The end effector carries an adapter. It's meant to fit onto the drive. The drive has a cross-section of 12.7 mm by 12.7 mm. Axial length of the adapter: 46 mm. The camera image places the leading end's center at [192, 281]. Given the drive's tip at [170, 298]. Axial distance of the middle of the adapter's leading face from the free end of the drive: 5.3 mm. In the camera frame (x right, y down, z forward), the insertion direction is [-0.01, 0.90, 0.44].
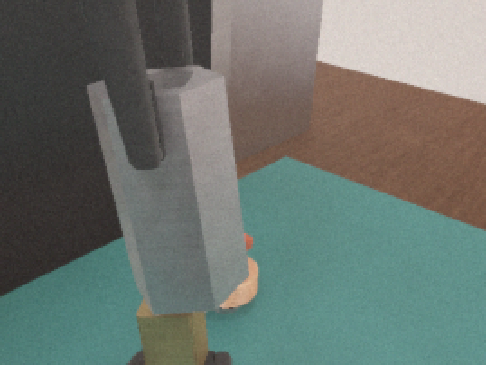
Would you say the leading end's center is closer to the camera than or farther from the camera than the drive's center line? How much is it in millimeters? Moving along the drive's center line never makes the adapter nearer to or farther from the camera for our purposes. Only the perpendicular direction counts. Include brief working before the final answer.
Leading end at [192, 281], drive at [170, 298]
Gap along the axis ≈ 5.3 mm
Pushed straight on, it lands at [194, 299]
Its miss has a component of 4.9 px closer to the camera
Scale that way ≈ 2.65 px/mm
Offset = 4.9 / 2.65 = 1.8 mm
Final answer: 1.8 mm closer

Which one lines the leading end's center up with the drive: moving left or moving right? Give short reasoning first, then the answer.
Leading end at [192, 281], drive at [170, 298]
Gap along the axis ≈ 5.3 mm
Pushed straight on, it lands at [194, 299]
Its miss has a component of 23.9 px right
Scale that way ≈ 4.42 px/mm
Offset = 23.9 / 4.42 = 5.4 mm
Final answer: Left

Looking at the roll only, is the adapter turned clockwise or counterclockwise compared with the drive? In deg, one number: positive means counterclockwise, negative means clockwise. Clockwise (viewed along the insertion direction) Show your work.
Across its leading end, its midline runs from [139, 285] to [246, 277]
Matched to the drive, that would run from [140, 283] to [245, 279]
So it's rolled about 3° counterclockwise
Final answer: 3

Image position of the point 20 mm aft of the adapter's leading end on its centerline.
[178, 204]

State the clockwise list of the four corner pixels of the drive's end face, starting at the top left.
[151, 282], [202, 282], [192, 317], [135, 316]

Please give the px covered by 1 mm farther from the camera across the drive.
2.6

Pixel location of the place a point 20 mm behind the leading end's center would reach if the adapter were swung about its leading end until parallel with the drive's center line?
[184, 203]
